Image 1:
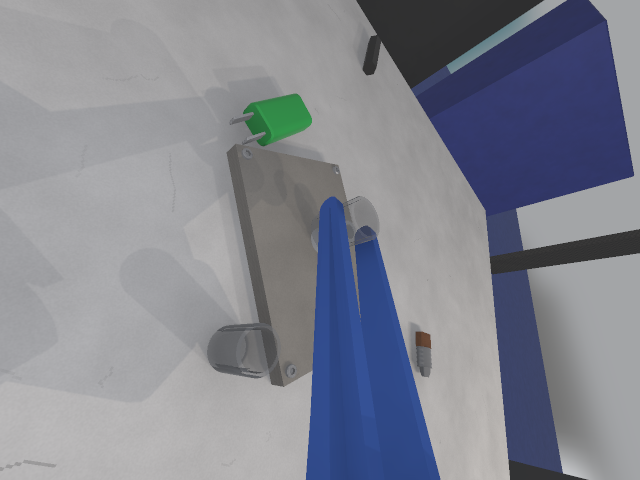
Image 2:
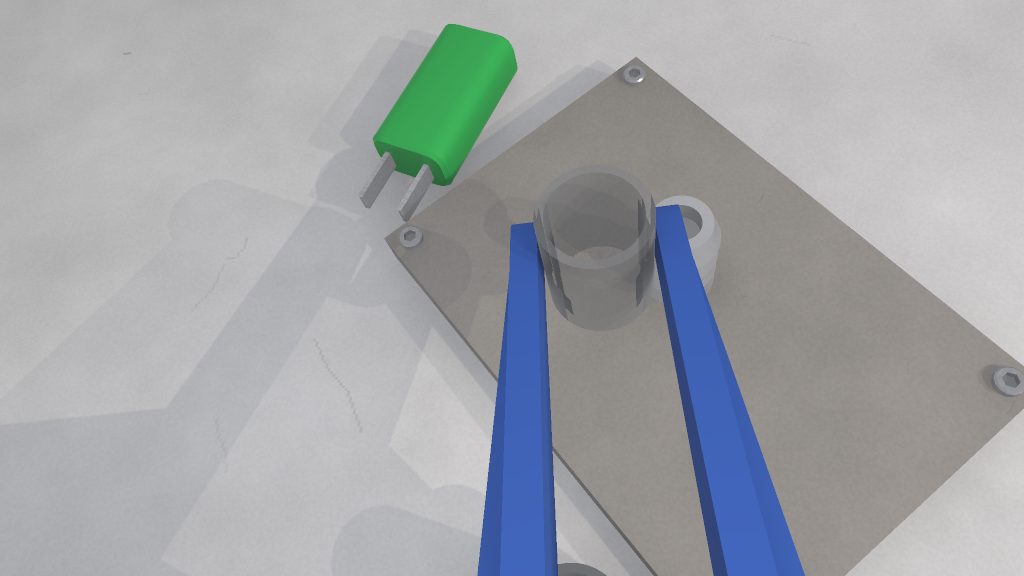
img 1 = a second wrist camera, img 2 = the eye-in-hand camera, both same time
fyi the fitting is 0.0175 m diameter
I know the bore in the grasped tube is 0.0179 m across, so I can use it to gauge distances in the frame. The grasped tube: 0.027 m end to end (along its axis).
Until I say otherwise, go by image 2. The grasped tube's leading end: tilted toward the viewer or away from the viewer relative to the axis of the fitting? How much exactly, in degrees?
Toward, 0.5°
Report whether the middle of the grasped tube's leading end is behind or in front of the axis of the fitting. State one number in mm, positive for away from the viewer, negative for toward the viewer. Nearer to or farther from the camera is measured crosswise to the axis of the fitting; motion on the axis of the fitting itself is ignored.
-15.2
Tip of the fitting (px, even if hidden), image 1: [349, 231]
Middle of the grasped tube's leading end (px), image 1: [325, 233]
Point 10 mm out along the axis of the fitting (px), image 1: [362, 226]
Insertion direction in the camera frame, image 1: [-0.70, 0.24, 0.68]
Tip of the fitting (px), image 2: [681, 222]
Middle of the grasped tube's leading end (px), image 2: [601, 284]
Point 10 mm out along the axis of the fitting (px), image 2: [683, 196]
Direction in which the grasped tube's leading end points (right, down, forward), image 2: [0.15, 0.45, 0.88]
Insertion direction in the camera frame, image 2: [0.15, 0.44, 0.89]
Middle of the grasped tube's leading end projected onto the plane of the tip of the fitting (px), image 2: [601, 286]
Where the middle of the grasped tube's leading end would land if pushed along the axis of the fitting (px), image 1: [323, 233]
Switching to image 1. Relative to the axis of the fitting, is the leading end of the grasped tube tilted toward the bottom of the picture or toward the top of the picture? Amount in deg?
Down, 0.4°
